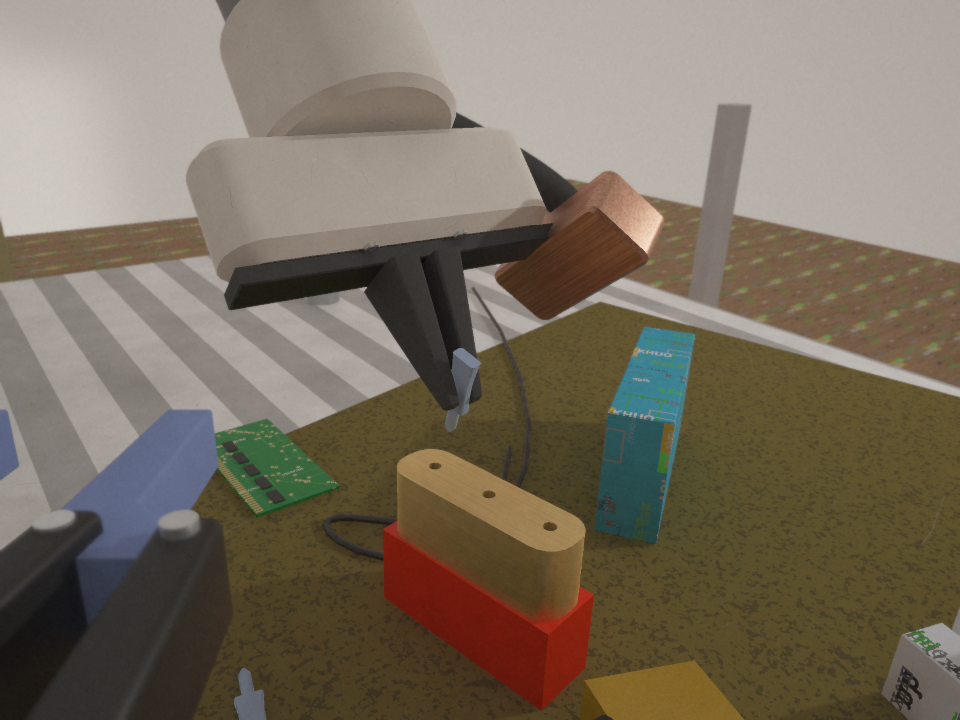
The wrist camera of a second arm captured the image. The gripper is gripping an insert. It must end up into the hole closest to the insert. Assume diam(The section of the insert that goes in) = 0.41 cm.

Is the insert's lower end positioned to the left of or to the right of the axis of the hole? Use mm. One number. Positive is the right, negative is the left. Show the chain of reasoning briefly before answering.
Bottom at (449, 430), hole at (434, 466)
Gap along the axis ≈ 16.3 mm
Pushed straight in, it lands at (448, 471)
Its miss has a component of 13.9 px to the right
Scale that way ≈ 2.83 px/mm
Offset = 13.9 / 2.83 = 4.9 mm
So: 4.9
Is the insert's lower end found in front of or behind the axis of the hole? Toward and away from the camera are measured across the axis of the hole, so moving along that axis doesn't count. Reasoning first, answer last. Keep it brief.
Bottom at (449, 430), hole at (434, 466)
Gap along the axis ≈ 16.3 mm
Pushed straight in, it lands at (448, 471)
Its miss has a component of 4.9 px toward the viewer
Scale that way ≈ 1.49 px/mm
Offset = 4.9 / 1.49 = 3.3 mm
So: in front
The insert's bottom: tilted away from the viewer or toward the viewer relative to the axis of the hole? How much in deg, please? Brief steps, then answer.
If it were straight, the insert would be seen about 62° from end-on
It's seen about 42° from end-on
Its top leans 62 - 42 = 20° toward the viewer, so its bottom points away from the viewer
So: away, 20°
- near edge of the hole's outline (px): (434, 469)
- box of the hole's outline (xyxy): [428, 462, 441, 469]
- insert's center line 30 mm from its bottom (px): (464, 368)
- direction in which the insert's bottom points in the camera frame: [-0.18, 0.72, 0.67]
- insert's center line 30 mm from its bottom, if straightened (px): (451, 349)
